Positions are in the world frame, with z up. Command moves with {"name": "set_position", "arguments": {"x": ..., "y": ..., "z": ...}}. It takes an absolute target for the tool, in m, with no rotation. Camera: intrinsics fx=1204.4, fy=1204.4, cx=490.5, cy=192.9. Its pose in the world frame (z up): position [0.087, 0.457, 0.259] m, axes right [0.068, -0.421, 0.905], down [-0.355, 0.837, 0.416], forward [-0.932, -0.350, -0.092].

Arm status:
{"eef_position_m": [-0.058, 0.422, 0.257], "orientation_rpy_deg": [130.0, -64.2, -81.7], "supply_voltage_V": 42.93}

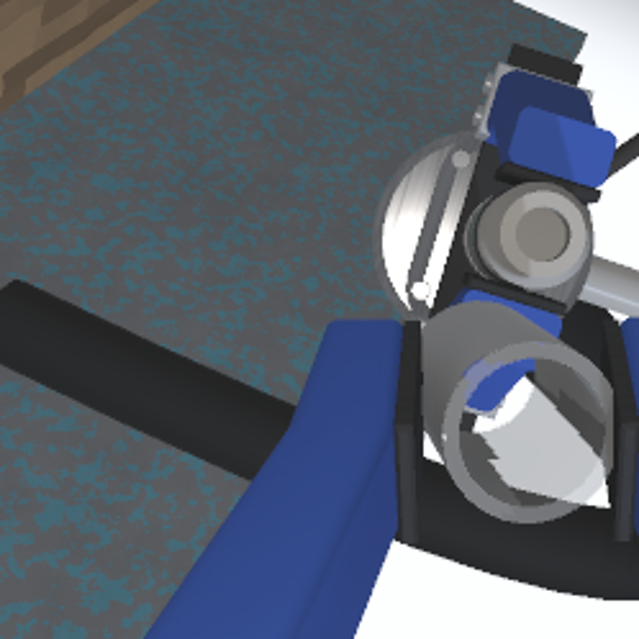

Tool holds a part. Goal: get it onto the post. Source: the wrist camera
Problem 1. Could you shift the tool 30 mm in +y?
{"name": "set_position", "arguments": {"x": -0.058, "y": 0.452, "z": 0.257}}
